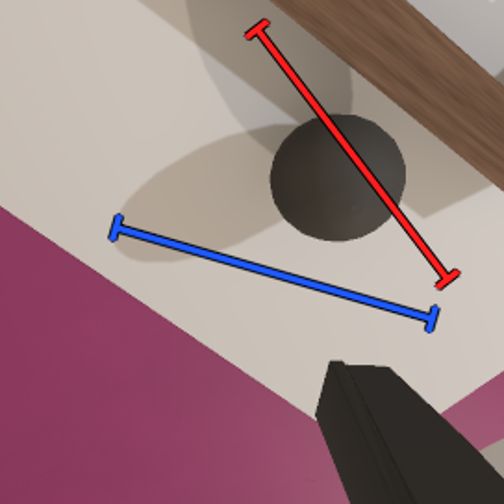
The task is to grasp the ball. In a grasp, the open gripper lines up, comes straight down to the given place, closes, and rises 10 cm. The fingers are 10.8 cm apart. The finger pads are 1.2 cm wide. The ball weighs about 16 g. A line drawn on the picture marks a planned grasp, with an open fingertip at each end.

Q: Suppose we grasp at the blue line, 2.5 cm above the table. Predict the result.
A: The fingers miss it, and close on air.
